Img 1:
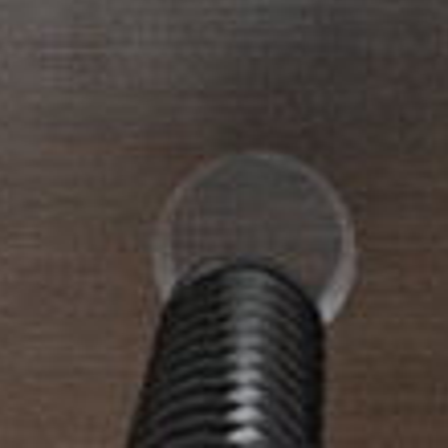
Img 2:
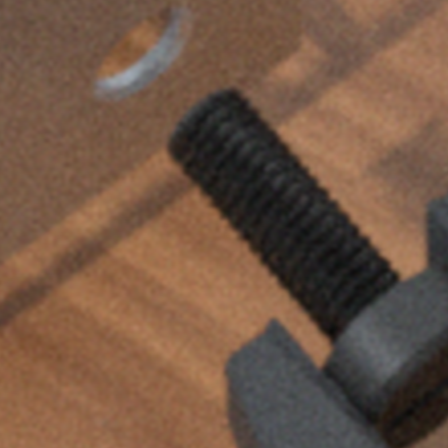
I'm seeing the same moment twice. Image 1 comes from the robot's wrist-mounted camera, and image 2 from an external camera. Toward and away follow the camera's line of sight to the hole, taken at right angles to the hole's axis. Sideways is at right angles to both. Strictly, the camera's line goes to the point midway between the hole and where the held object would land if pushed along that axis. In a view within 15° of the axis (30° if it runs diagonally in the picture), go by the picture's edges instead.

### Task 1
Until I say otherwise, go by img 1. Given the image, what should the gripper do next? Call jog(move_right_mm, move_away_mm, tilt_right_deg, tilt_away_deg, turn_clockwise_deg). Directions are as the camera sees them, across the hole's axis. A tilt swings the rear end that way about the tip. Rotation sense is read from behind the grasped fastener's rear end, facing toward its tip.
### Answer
jog(0.0, 0.0, 0, 0, 0)
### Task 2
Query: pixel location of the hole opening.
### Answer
[253, 252]
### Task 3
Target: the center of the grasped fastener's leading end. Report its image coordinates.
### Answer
[242, 336]
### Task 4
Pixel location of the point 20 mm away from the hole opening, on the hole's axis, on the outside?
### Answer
[231, 407]
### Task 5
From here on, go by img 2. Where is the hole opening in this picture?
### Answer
[143, 54]
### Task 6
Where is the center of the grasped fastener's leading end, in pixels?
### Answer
[203, 121]
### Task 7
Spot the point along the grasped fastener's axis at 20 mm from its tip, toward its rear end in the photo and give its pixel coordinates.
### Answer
[305, 240]
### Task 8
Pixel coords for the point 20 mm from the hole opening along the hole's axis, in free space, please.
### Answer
[244, 169]
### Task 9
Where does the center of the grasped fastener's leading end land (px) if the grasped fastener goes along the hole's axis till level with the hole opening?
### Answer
[144, 53]
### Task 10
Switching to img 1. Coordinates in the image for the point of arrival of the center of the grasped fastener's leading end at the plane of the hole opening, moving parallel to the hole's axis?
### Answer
[254, 251]
